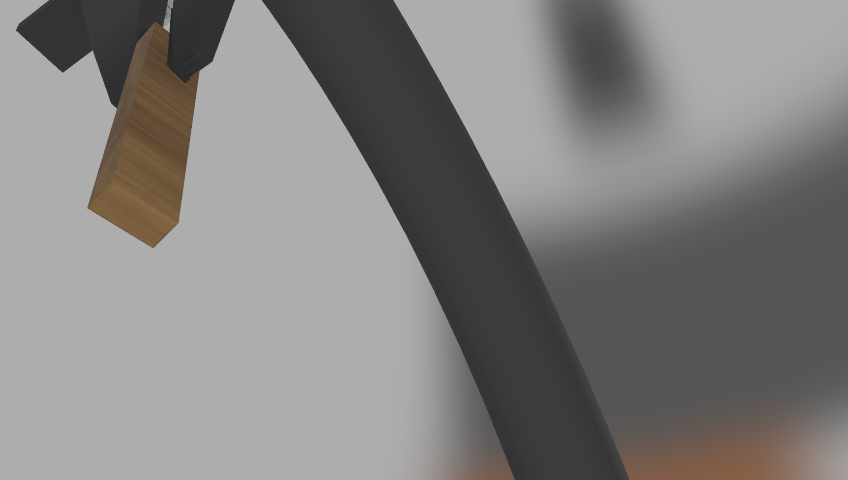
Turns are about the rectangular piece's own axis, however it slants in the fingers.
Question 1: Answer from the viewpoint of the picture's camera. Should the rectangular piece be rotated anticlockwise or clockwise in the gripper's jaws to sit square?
Clockwise
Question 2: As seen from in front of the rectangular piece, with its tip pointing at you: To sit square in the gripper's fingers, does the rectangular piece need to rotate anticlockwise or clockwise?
Clockwise
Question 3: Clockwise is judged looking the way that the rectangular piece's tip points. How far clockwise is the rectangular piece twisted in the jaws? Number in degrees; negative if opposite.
10.8
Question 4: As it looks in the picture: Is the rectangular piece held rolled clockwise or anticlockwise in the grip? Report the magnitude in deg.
10.8° anticlockwise
